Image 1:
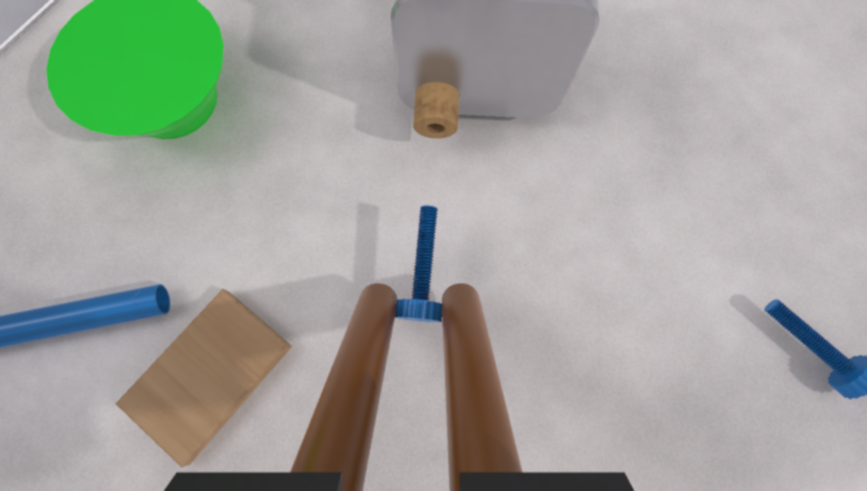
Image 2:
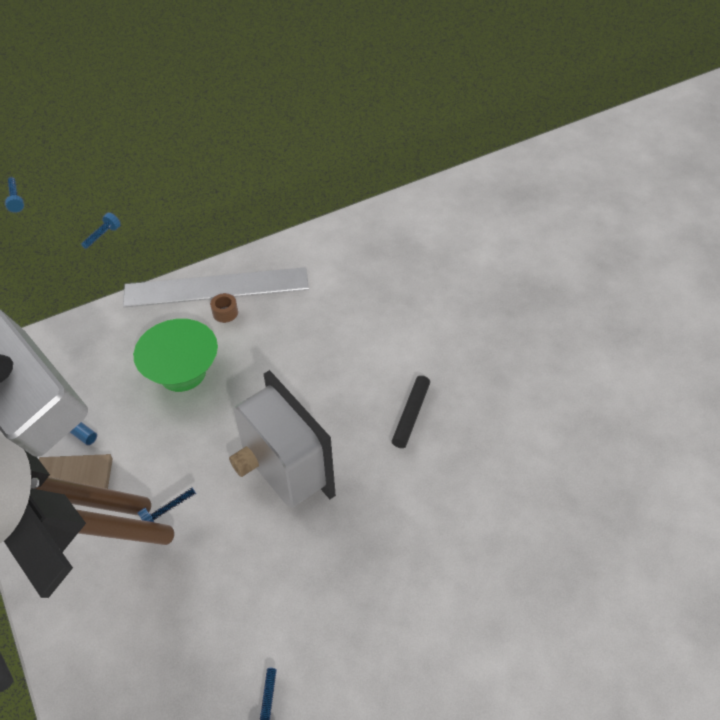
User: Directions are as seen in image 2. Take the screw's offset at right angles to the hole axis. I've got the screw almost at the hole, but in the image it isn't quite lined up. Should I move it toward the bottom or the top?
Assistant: bottom
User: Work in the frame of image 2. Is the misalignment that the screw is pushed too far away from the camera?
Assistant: No
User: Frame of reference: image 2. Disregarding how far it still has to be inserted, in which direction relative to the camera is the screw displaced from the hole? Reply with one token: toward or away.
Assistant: toward
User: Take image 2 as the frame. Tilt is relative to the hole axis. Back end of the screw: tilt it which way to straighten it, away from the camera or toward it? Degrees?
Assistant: Toward the camera, 4°
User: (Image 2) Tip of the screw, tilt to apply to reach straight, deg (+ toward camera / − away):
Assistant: -4°
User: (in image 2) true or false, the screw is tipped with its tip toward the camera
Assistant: true
